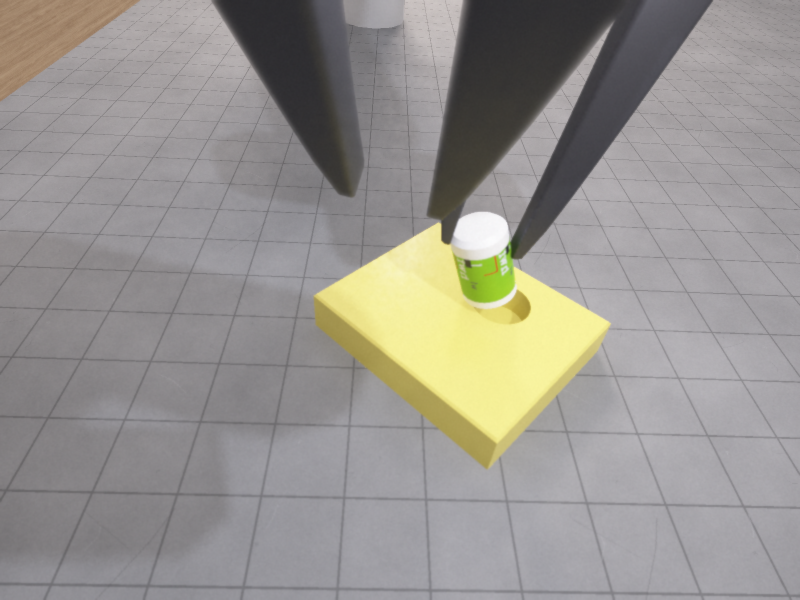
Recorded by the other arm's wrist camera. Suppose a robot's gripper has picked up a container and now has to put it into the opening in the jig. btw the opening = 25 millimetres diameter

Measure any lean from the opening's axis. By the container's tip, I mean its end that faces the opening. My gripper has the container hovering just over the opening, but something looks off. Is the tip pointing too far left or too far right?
Too far right.
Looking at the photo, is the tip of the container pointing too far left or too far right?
It's pointing too far right.
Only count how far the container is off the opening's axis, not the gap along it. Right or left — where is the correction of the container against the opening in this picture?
Right
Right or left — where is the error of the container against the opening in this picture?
Left
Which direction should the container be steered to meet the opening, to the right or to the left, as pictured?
It should be steered to the right.
